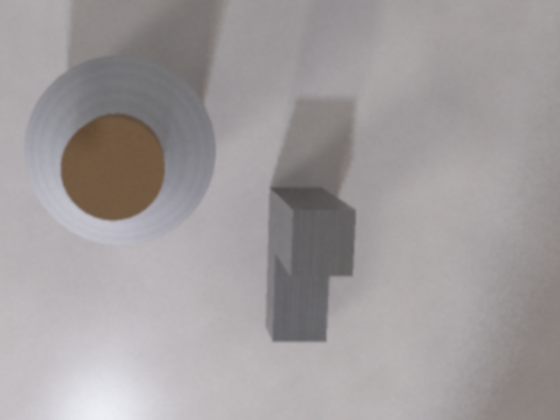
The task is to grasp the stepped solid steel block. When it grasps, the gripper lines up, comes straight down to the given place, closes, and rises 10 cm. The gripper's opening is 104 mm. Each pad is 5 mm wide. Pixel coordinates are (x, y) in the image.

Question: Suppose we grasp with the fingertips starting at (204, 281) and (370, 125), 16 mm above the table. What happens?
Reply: It slips out as the fingers close.
